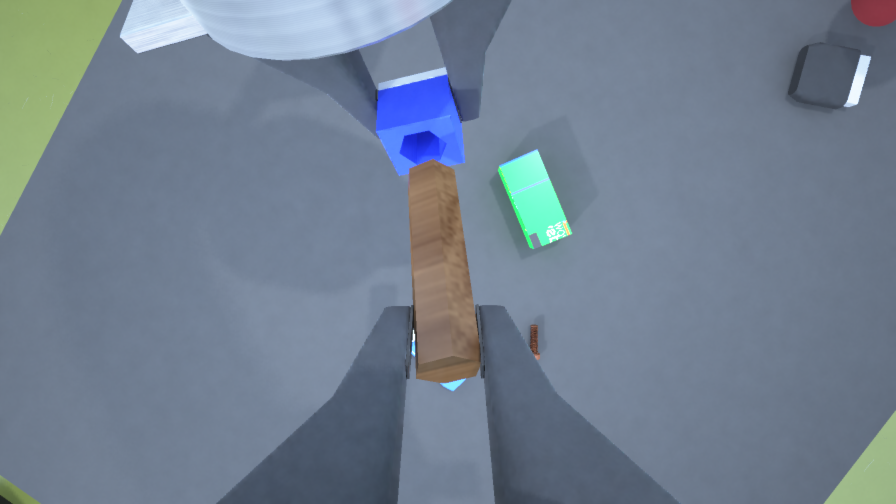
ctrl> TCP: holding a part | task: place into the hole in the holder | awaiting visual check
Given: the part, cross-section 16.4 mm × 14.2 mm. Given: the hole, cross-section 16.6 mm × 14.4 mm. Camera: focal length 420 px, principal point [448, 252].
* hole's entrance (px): [422, 148]
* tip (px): [430, 178]
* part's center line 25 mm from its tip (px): [436, 239]
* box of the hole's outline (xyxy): [399, 131, 446, 164]
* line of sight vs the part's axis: 43°
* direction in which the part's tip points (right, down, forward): [-0.09, -0.79, 0.60]
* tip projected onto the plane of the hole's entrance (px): [429, 147]
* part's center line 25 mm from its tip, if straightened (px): [433, 246]
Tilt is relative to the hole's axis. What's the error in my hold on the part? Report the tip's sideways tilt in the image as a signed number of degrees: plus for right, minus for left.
-2°
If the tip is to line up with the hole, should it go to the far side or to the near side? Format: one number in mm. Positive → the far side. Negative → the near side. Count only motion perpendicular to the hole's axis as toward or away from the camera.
+0.6
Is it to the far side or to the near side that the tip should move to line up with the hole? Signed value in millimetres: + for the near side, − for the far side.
-0.6
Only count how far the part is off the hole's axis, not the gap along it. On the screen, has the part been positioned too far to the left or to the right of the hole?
It has been positioned too far to the right.
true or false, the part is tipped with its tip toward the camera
false
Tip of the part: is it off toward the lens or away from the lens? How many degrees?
Away from the lens, 7°
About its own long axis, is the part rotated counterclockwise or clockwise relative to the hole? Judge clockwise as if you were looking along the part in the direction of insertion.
counterclockwise
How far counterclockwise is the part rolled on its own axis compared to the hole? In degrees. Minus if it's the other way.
+9
